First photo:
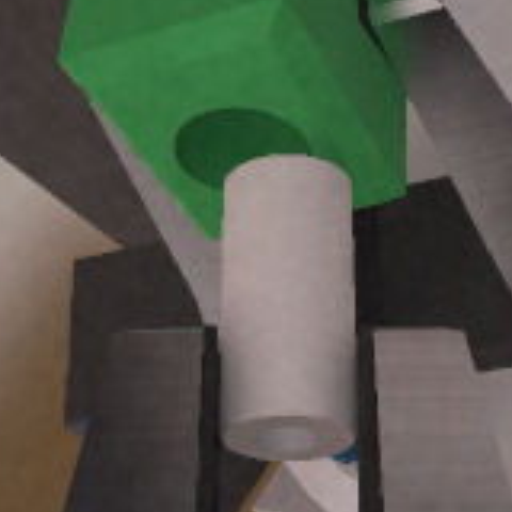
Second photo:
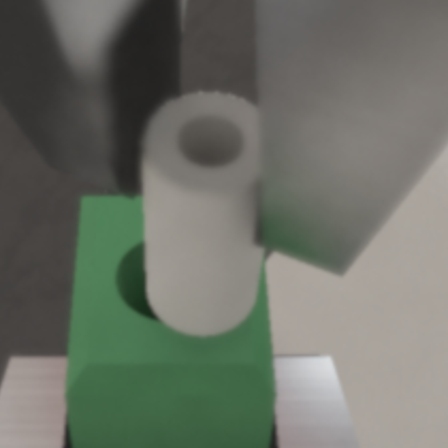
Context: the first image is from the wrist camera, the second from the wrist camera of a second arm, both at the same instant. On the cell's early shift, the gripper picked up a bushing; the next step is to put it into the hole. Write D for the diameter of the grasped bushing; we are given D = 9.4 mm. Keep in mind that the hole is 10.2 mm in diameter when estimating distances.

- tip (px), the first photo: (287, 187)
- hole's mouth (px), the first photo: (242, 152)
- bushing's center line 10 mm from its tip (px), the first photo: (288, 310)
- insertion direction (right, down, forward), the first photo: [0.07, -0.79, 0.61]
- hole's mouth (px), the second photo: (172, 277)
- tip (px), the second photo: (201, 287)
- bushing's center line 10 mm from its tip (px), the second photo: (205, 220)
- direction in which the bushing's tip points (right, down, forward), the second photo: [0.00, 0.54, 0.84]
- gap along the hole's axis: 2.0 mm
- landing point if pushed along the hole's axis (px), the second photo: (201, 301)
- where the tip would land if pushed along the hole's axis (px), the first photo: (288, 167)

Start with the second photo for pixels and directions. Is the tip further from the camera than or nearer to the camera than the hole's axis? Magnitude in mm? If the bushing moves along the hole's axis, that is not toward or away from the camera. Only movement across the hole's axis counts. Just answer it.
2.7 mm nearer

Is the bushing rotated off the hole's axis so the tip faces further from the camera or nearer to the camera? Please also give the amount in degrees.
8° further

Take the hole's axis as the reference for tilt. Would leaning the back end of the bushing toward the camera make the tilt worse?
Yes

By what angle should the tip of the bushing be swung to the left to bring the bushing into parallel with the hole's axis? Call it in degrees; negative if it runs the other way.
0
